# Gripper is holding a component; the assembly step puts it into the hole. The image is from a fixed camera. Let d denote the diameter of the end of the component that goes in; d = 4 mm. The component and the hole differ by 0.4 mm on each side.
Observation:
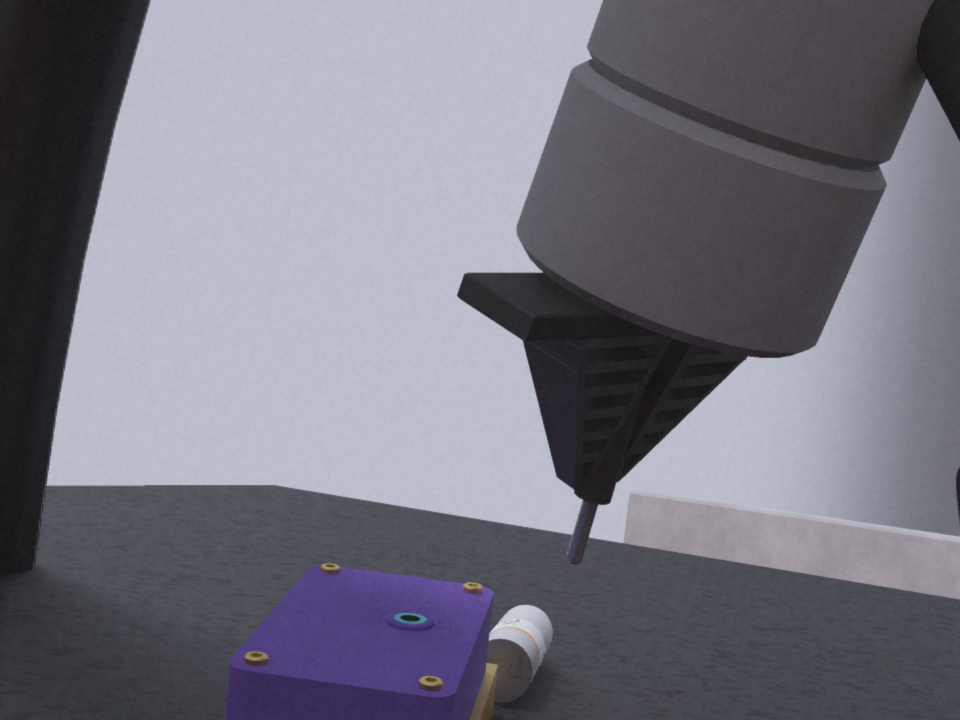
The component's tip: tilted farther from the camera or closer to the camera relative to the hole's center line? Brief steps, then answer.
Tip at (573, 561)
20 mm back along its center line: (594, 489)
If it were straight, that would be at (581, 483)
The difference has a component of 2.6 px closer to the camera
At about 0.92 px/mm, that's 2.6 / 0.92 = 2.8 mm
Its back end leans asin(2.8 / 20) = 8° that way, so its tip points farther from the camera
So: Farther

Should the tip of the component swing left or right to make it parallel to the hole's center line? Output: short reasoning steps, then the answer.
Tip at (573, 561)
20 mm back along its center line: (594, 489)
If it were straight, that would be at (581, 483)
The difference has a component of 12.3 px right
At about 4.09 px/mm, that's 12.3 / 4.09 = 3.0 mm
Its back end leans asin(3.0 / 20) = 9° that way, so its tip points left
So: Right

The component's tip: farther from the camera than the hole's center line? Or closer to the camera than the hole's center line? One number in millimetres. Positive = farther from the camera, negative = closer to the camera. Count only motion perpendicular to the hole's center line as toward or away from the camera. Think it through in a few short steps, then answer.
Tip at (573, 561), hole at (410, 618)
Gap along the axis ≈ 12.0 mm
Pushed straight in, it lands at (567, 608)
Its miss has a component of 27.3 px farther from the camera
Scale that way ≈ 1.29 px/mm
Offset = 27.3 / 1.29 = 21.2 mm
So: +21.2

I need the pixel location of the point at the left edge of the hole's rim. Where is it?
(400, 617)

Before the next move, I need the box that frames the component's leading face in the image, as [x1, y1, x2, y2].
[567, 559, 578, 564]

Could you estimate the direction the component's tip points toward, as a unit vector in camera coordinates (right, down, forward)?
[-0.24, 0.93, 0.28]
